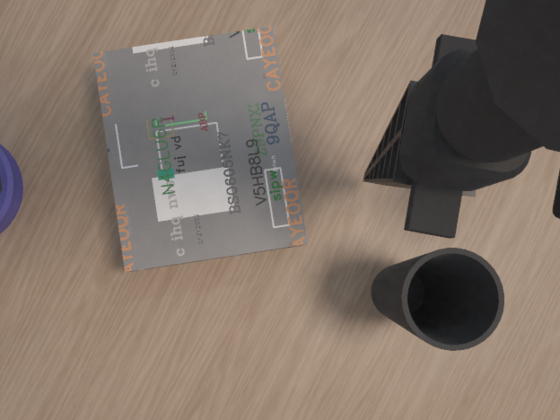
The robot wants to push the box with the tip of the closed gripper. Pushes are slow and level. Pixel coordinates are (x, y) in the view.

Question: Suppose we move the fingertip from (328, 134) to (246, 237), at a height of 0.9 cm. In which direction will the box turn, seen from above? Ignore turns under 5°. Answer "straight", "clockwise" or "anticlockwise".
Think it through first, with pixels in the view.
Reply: In the view, it goes mostly down.
The center of mass is at (200, 153).
The push's line passes right of the center of mass.
Pushing down, right of the center of mass, turns it clockwise.
Answer: clockwise
